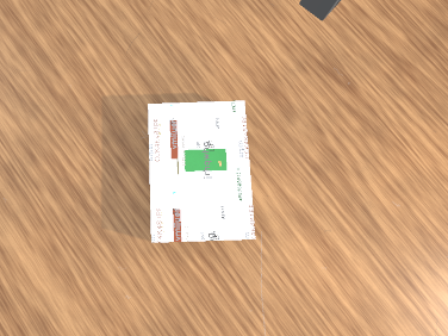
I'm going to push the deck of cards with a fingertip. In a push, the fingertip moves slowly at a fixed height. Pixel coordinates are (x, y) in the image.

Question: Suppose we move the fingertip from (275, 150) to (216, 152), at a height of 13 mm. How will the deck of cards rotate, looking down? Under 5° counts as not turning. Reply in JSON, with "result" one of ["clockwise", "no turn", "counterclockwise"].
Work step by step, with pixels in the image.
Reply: In the image, it goes mostly left.
The center of mass is at (198, 171).
The push's line passes above the center of mass.
Pushing left, above the center of mass, turns it counterclockwise.
Answer: {"result": "counterclockwise"}
